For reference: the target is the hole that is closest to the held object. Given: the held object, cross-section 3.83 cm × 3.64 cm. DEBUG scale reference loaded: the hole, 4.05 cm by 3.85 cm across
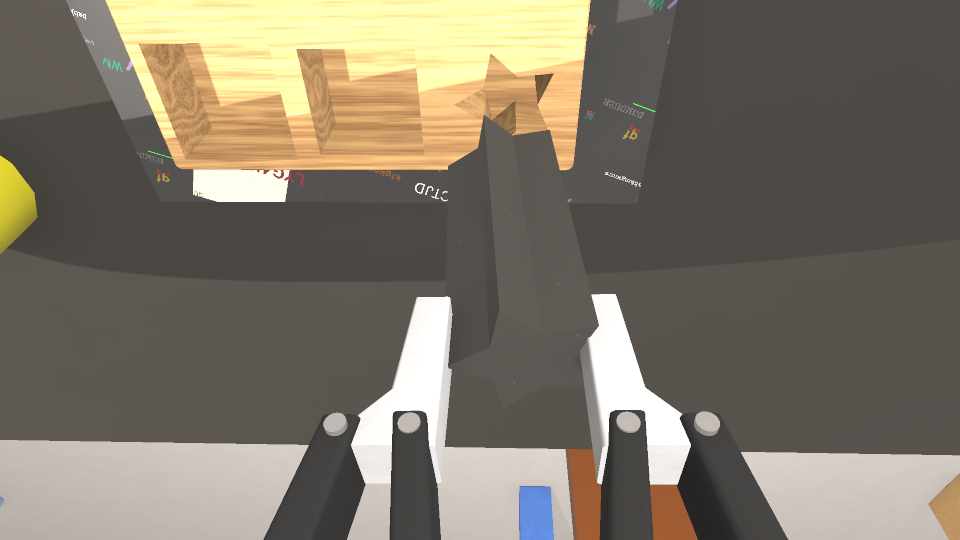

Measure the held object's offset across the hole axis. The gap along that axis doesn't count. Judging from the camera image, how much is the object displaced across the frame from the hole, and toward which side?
2 mm toward the left
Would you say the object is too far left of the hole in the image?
Yes
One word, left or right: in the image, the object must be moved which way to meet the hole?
right
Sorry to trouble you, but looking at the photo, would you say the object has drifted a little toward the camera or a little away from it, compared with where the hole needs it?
away
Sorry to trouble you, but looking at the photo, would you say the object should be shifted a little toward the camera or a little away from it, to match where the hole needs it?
toward
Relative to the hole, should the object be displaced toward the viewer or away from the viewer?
Toward the viewer
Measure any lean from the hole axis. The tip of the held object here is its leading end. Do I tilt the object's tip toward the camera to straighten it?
No.
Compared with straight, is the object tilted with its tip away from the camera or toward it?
It's tilted with its tip toward the camera.
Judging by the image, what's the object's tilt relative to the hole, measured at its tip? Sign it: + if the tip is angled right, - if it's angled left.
-4°
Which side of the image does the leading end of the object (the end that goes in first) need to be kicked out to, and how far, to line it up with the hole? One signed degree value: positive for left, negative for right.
-4°
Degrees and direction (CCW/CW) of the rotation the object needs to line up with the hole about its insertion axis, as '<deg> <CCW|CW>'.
2 CW
